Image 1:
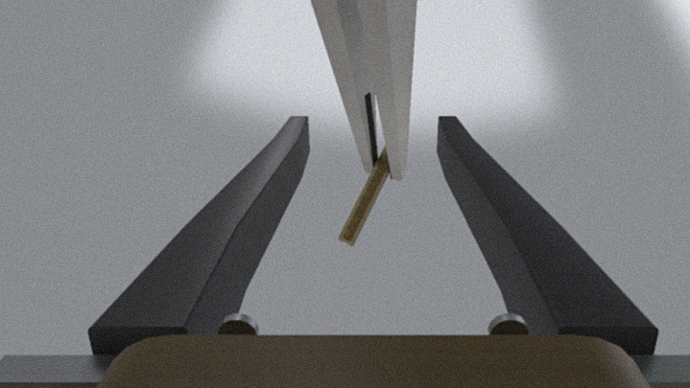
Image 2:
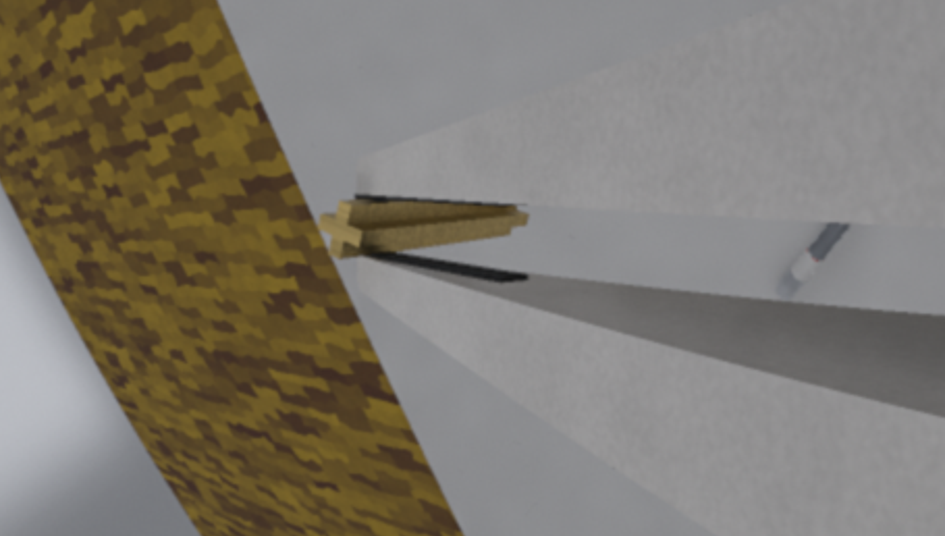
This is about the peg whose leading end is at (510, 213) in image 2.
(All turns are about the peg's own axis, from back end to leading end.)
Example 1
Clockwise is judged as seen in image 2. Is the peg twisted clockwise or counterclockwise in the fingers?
clockwise
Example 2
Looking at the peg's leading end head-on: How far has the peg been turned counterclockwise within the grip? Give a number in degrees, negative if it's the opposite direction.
17
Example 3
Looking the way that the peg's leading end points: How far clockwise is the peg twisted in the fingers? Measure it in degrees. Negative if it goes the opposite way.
17
